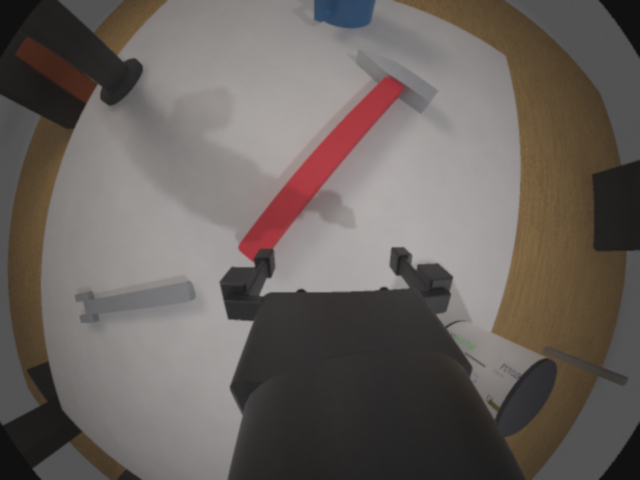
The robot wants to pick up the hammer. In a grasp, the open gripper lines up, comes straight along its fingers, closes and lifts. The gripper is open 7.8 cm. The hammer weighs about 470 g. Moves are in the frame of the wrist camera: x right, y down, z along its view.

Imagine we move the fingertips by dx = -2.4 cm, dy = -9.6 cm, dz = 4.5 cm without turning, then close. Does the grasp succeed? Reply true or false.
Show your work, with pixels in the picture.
Open fingertips: (261, 149) and (346, 147)
Their height above the table: 1.6 cm
Way in: a finger hits the hammer at (347, 150).
Answer: false

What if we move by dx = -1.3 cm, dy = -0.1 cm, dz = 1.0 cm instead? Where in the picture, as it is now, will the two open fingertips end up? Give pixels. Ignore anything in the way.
(259, 256) and (368, 255)

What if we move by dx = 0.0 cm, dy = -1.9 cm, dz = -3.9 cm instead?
(260, 226) and (411, 225)

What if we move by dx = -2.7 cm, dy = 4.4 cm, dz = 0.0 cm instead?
(241, 318) and (350, 319)
